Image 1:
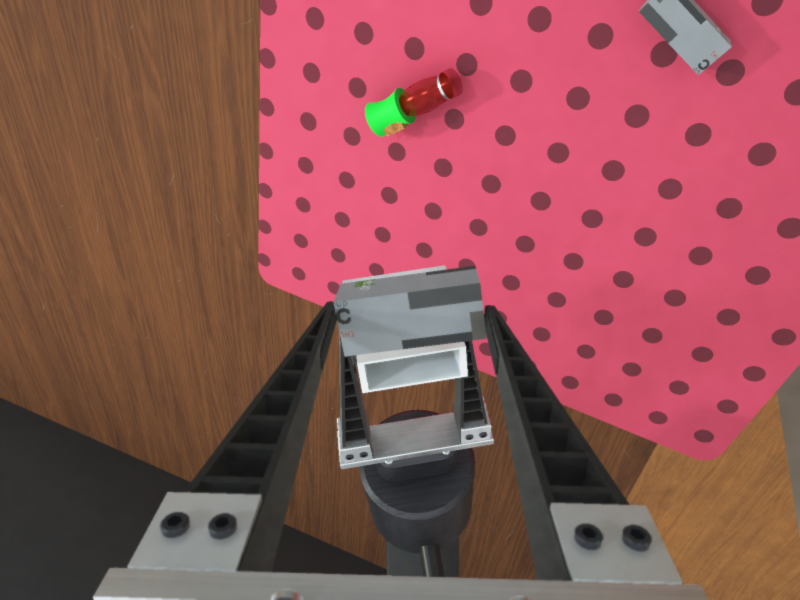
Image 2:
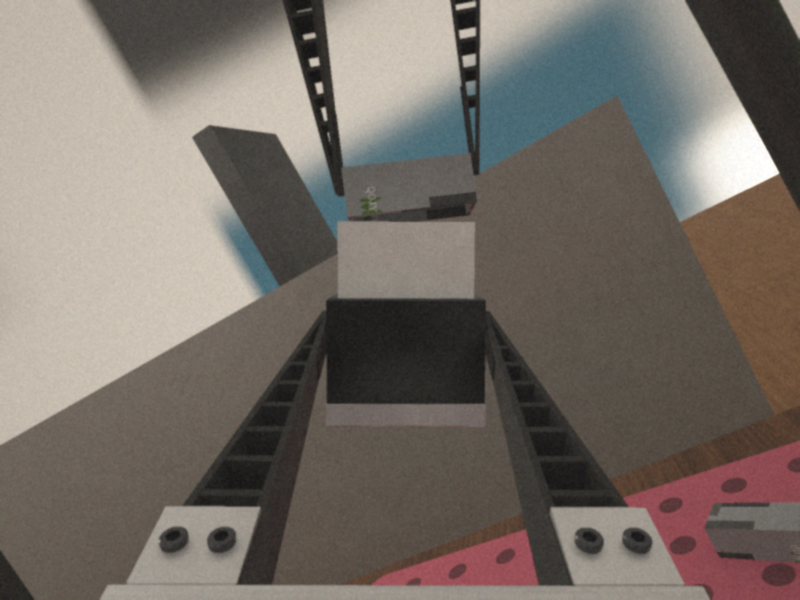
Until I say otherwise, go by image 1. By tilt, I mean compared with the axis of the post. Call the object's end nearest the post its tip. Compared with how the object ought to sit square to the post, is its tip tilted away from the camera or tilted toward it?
Away from the camera
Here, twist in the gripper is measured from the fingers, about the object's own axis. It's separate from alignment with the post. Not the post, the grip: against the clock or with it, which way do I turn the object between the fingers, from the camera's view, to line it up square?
with
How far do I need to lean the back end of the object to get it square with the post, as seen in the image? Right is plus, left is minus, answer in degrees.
6°
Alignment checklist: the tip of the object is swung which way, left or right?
right
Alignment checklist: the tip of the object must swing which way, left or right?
left
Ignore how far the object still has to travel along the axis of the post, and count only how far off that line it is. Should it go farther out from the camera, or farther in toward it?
Farther out from the camera, 34.3 mm.
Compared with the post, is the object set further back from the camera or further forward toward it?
Further forward
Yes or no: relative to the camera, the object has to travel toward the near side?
No
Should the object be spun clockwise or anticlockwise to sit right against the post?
clockwise
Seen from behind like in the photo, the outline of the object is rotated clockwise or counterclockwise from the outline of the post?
counterclockwise
